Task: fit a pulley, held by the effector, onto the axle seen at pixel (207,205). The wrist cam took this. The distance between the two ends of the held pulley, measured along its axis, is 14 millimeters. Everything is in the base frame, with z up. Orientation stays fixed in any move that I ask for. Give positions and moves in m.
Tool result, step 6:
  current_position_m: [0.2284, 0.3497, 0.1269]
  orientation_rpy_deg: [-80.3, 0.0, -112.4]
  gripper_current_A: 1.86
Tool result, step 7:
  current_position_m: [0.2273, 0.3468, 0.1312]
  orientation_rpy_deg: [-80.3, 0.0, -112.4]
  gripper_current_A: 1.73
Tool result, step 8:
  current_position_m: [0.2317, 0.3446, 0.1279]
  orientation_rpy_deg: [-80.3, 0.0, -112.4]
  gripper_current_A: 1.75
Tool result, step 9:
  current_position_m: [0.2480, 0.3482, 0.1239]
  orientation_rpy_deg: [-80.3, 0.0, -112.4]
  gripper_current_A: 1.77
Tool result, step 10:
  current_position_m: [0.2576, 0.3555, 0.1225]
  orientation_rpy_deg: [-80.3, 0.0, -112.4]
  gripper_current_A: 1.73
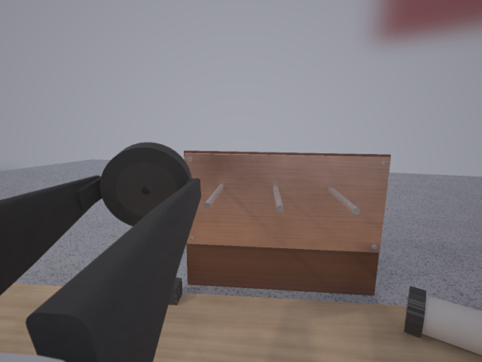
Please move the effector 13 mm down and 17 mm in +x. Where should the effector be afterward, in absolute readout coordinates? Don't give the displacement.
[0.2746, 0.3555, 0.1095]
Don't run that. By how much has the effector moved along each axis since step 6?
[0.0292, 0.0058, -0.0044]
